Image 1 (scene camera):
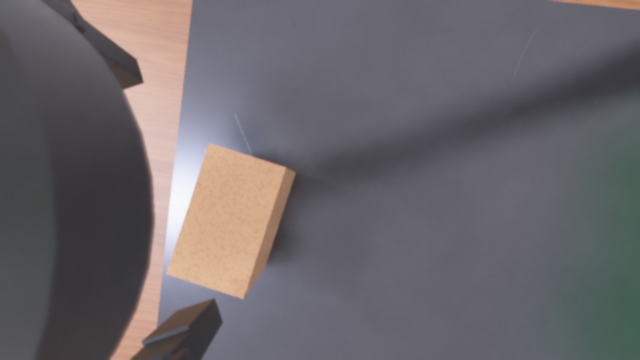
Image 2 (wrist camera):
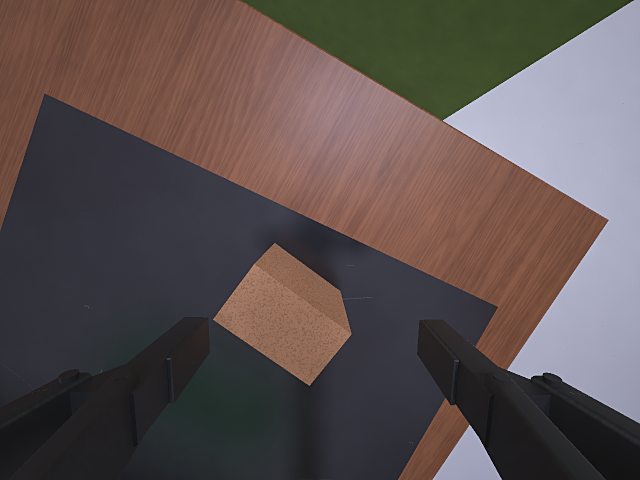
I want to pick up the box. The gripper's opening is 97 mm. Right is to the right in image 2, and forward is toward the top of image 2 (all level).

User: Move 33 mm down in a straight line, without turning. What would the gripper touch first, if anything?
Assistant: Nothing
